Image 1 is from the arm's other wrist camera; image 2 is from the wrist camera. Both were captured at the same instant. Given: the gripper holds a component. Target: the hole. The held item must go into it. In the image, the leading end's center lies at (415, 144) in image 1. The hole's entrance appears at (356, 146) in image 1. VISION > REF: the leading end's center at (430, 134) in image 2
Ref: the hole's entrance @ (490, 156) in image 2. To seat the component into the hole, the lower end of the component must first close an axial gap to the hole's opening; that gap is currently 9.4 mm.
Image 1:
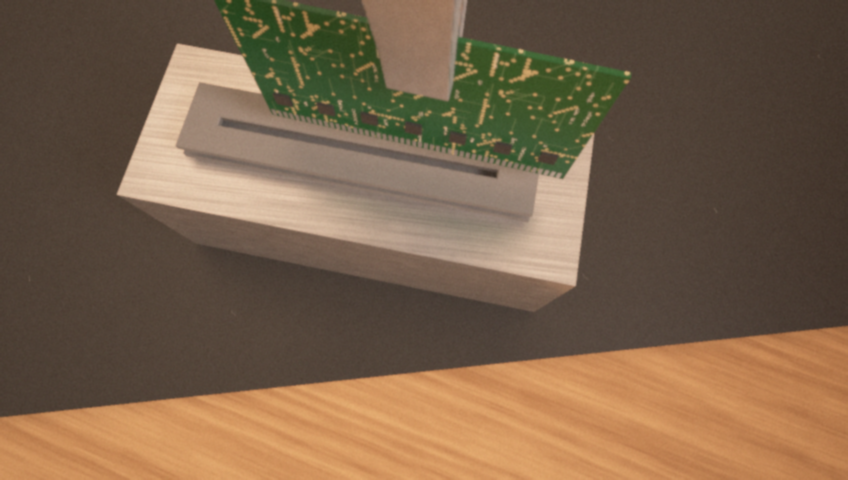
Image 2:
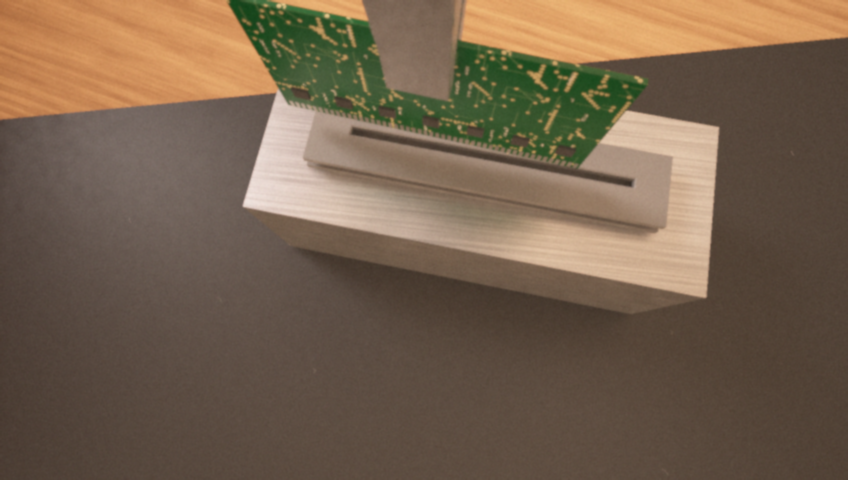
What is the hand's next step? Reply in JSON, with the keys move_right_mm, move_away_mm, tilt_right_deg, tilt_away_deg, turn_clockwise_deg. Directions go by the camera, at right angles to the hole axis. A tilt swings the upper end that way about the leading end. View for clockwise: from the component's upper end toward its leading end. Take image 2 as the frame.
{"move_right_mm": 21.4, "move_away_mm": -0.4, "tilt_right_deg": 0, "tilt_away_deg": 2, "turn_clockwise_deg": -2}
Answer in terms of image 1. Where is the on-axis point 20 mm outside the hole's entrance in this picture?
(348, 117)
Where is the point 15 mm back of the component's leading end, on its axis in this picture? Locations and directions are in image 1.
(415, 120)
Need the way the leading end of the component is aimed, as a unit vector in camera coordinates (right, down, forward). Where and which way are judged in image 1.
[-0.01, 0.30, 0.95]
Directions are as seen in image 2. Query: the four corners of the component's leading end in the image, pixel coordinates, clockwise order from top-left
(297, 102), (570, 162), (569, 167), (295, 107)
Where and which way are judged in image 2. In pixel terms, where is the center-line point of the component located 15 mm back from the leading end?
(430, 114)
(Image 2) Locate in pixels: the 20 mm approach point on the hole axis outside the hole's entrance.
(498, 130)
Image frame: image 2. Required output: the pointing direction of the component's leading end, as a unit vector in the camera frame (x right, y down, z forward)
[0.01, 0.20, 0.98]
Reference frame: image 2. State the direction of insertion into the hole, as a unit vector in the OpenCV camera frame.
[0.01, 0.23, 0.97]
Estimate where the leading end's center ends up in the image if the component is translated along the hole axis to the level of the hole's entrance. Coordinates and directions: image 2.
(430, 146)
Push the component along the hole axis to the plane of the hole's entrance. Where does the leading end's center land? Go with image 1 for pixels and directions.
(415, 157)
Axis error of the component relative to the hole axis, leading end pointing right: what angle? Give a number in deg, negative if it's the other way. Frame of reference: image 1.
-1
